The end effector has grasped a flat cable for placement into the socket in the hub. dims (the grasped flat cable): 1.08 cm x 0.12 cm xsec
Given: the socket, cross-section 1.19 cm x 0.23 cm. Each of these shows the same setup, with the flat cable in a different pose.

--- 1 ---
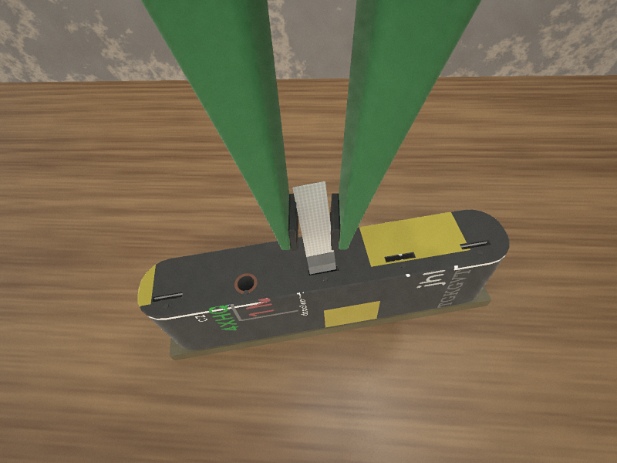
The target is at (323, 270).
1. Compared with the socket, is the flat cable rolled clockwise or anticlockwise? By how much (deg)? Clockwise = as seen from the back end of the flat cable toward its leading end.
0°
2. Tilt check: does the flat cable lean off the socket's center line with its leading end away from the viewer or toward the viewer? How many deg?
11° toward
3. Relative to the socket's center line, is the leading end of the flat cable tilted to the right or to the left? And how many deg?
3° right

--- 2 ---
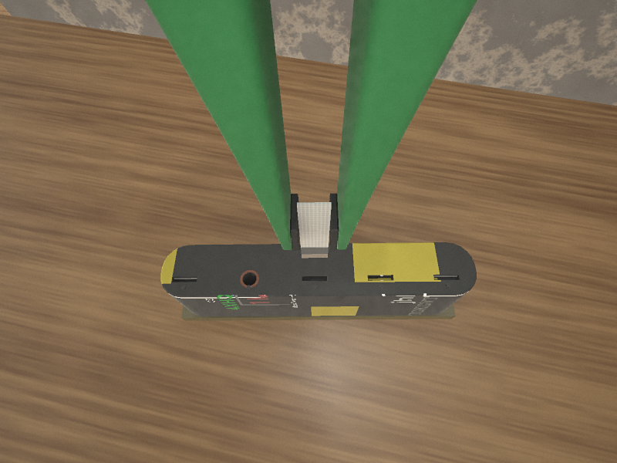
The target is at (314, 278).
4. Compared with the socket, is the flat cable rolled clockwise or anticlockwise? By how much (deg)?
0°
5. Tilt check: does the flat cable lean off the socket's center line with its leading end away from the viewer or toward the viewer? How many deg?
0°
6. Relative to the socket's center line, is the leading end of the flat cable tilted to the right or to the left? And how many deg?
0°

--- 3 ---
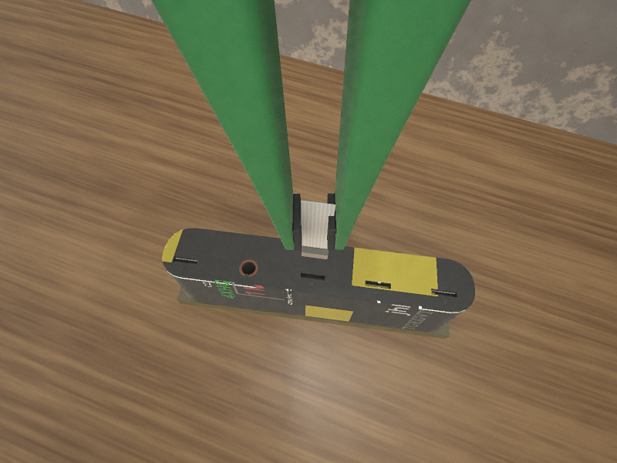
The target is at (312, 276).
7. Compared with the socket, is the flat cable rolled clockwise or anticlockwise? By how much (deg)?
1° clockwise
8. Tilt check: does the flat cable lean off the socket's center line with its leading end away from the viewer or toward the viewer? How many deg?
2° away
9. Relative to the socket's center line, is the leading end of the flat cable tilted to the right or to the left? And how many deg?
0°

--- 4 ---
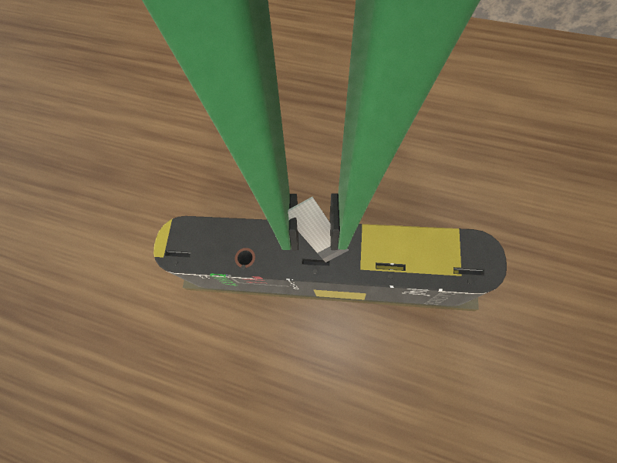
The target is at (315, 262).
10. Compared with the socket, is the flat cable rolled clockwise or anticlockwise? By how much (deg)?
28° anticlockwise
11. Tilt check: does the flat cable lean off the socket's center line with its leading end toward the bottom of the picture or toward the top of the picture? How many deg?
7° down
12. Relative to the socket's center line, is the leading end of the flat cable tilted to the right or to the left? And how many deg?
15° right

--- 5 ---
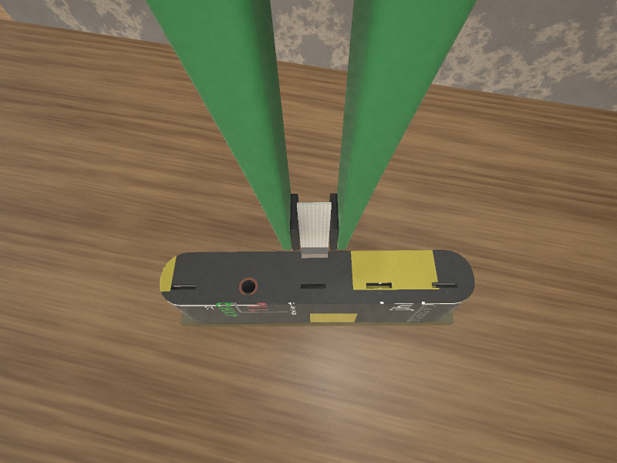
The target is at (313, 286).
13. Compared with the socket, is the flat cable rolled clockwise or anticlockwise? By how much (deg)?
0°
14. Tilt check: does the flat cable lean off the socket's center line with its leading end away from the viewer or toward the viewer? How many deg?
0°
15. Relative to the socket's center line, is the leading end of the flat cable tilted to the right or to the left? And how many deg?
0°

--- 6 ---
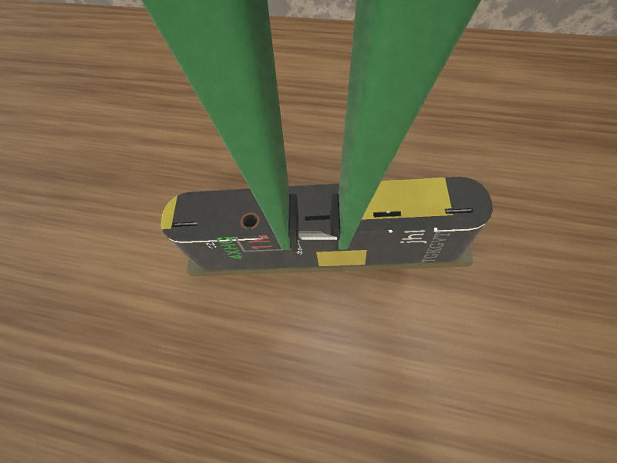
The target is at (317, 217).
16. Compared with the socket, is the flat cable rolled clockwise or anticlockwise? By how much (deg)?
0°
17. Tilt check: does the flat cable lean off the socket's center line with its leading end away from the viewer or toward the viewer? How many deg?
30° away
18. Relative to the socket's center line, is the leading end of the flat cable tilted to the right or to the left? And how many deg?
6° left

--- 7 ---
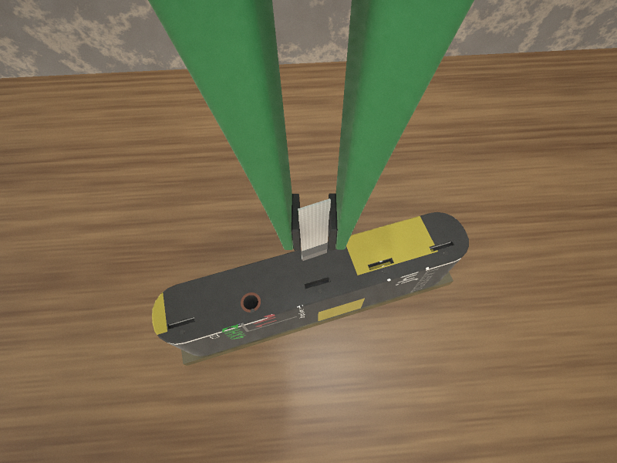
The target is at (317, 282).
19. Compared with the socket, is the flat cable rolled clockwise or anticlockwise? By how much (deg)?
3° anticlockwise
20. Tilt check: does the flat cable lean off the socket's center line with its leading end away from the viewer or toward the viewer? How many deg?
1° away
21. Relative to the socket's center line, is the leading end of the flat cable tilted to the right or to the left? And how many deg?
0°

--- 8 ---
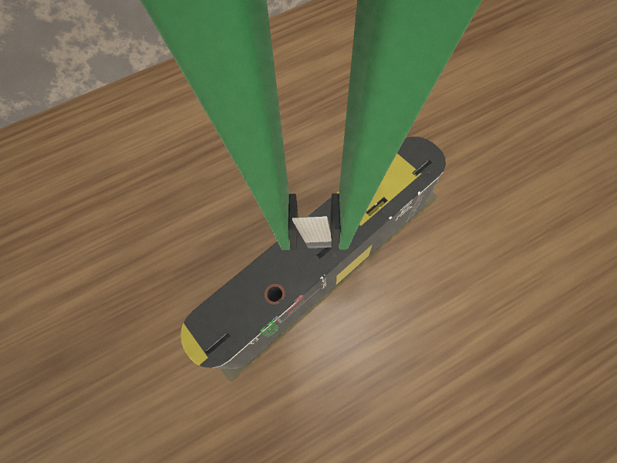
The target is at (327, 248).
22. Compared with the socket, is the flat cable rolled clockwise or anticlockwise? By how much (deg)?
41° clockwise
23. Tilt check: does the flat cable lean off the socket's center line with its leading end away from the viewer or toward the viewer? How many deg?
7° away
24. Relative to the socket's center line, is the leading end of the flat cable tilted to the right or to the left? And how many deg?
4° right
